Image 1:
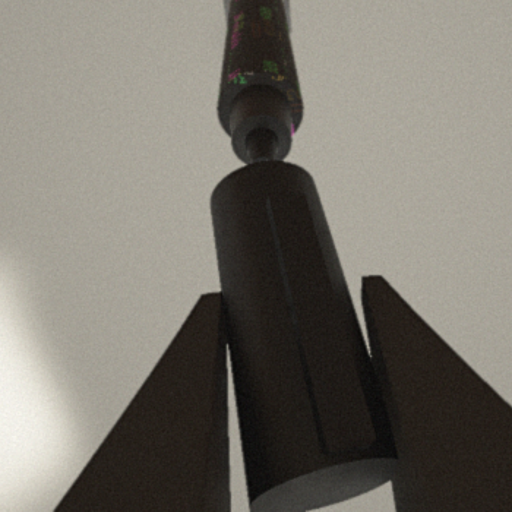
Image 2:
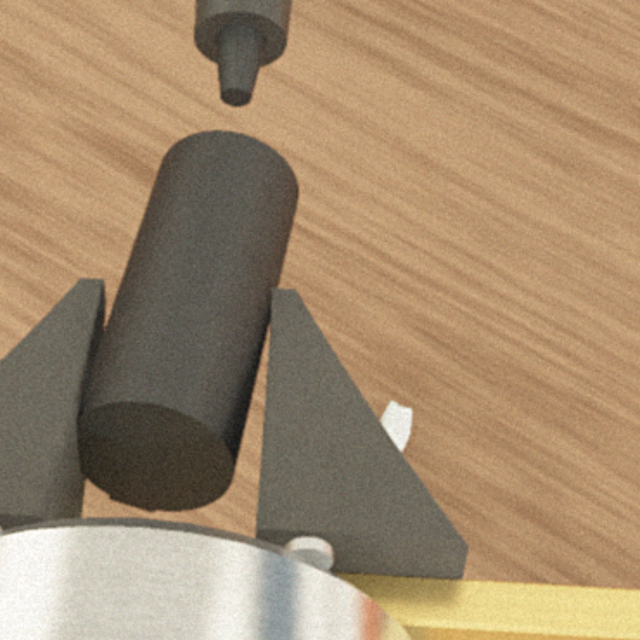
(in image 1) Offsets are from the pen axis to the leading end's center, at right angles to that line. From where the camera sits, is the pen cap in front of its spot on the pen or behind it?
in front
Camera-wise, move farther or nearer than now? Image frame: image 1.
Farther
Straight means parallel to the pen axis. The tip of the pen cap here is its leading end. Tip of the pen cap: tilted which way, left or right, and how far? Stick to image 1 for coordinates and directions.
7.9° to the left
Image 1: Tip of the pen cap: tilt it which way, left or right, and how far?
7.9° to the right
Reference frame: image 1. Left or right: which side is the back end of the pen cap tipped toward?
Right
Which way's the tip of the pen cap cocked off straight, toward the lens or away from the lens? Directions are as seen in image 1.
Toward
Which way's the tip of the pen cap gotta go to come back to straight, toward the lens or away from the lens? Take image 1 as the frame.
Away
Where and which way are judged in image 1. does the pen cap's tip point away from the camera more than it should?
no
